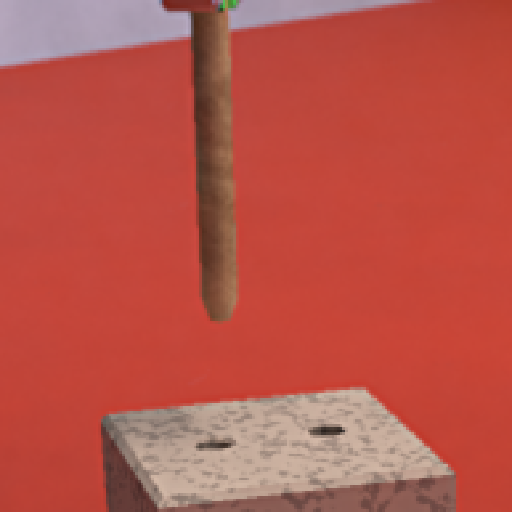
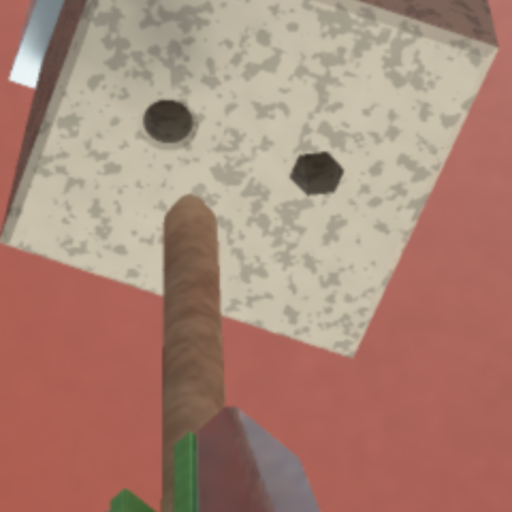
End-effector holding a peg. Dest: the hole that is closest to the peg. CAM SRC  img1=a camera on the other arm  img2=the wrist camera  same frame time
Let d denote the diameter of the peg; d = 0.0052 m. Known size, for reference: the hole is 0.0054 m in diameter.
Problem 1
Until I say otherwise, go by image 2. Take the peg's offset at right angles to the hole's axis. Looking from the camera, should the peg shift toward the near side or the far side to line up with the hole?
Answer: Far side
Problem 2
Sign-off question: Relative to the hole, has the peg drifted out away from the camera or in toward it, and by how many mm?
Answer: In toward the camera, 1.7 mm
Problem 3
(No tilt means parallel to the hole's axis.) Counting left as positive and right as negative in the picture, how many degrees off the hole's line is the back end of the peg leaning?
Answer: -3°
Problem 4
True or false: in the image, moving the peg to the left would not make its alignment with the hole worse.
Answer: True
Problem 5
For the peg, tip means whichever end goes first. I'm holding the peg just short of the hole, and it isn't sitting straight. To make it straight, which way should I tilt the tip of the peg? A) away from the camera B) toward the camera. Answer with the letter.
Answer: B
